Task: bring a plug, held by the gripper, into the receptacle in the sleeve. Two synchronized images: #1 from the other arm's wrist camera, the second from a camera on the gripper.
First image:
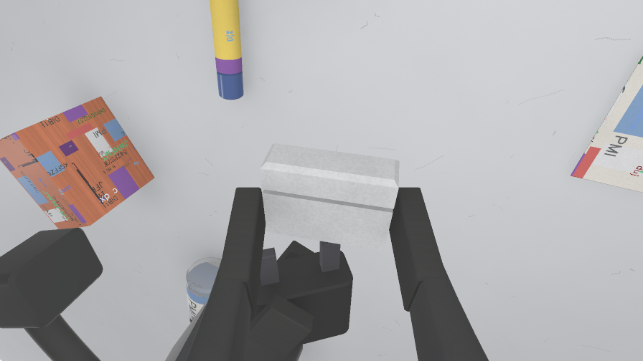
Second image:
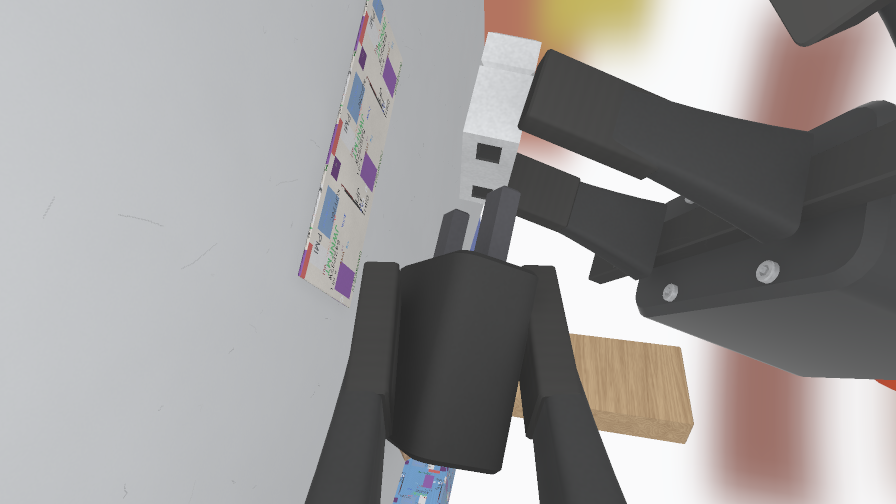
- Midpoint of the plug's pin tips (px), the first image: (298, 246)
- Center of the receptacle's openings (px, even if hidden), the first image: (326, 227)
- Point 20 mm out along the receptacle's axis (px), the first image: (324, 266)
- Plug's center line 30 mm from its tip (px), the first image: (301, 297)
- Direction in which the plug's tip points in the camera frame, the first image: [-0.01, -0.77, -0.64]
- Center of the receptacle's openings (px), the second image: (484, 175)
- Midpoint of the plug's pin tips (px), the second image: (478, 203)
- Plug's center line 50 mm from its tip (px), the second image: (423, 442)
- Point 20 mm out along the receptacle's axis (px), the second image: (466, 254)
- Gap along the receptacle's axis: 11 mm
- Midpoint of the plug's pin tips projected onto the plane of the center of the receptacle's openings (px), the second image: (489, 157)
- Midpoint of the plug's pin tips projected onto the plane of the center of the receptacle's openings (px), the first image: (298, 223)
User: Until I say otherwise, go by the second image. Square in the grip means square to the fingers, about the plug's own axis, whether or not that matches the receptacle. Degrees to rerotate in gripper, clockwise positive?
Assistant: -22°
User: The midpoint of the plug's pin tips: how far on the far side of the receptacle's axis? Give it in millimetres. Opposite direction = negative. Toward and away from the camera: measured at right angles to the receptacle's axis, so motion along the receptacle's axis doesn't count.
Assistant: -9
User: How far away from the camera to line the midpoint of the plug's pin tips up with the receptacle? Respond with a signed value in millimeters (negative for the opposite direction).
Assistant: 9
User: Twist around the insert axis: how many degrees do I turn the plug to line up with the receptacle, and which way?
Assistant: 25°, counterclockwise
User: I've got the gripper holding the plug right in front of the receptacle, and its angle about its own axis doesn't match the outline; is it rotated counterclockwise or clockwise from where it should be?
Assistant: It's rotated 25° clockwise from where it should be.
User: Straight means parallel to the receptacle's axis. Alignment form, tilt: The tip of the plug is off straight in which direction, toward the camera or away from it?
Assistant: The tip is off straight by 3° toward the camera.
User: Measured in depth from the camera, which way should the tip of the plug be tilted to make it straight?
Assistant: Away from the camera
